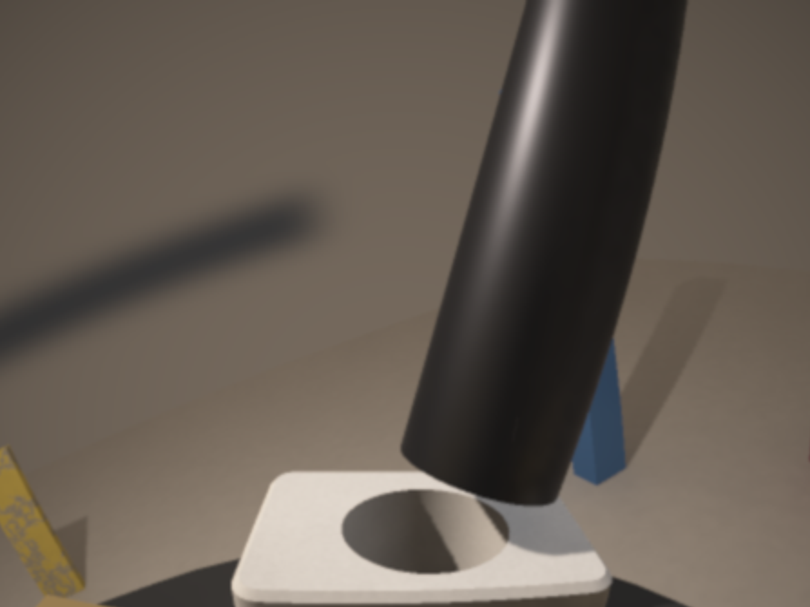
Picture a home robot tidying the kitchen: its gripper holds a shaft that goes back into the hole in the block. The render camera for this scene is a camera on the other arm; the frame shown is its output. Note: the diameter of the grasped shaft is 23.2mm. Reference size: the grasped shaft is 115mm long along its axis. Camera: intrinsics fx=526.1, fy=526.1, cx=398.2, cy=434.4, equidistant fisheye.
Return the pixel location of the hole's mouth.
(425, 525)
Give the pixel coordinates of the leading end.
(480, 469)
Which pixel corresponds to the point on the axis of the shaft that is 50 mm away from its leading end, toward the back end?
(579, 126)
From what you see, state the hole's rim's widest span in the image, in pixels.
168 px
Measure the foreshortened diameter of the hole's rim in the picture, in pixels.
85 px
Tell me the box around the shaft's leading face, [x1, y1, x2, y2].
[400, 438, 557, 506]
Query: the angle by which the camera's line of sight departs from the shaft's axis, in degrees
74°
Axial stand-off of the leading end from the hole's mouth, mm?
7.6 mm
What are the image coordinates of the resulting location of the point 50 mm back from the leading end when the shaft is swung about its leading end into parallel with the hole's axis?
(494, 96)
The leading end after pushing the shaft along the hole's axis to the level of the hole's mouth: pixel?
(476, 516)
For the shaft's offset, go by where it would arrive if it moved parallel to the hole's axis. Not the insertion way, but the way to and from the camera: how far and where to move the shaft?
3.5 mm closer to the camera
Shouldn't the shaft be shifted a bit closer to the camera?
Yes
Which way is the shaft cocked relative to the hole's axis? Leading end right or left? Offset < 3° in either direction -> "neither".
Left
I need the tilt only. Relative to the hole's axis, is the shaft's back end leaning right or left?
Right
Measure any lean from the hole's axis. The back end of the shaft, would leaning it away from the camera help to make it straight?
No
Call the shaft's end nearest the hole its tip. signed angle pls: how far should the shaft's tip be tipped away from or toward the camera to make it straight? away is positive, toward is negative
+6°
